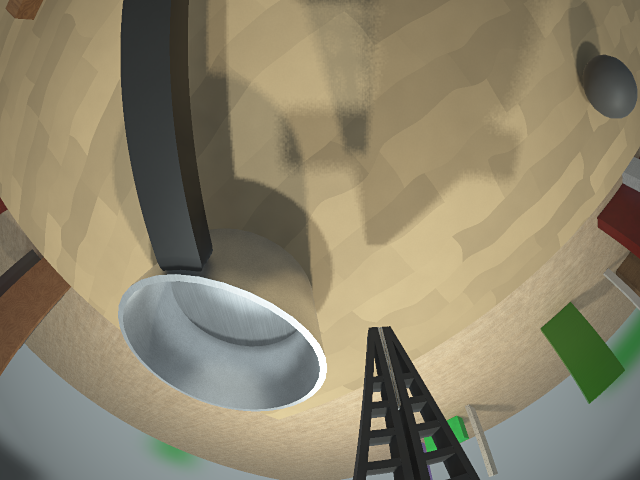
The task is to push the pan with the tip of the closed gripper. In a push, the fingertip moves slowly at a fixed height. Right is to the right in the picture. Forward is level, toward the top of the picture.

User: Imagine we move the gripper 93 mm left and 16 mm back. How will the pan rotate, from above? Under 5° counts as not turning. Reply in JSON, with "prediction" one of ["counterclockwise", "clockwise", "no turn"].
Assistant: {"prediction": "no turn"}

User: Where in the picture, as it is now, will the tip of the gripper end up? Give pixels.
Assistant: (200, 346)

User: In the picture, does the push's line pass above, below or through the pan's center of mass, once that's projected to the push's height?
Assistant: Through it

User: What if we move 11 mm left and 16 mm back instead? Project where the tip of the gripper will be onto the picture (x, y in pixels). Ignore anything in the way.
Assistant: (353, 352)

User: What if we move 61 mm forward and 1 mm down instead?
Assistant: (398, 207)

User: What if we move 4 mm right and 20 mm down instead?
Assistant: (378, 302)
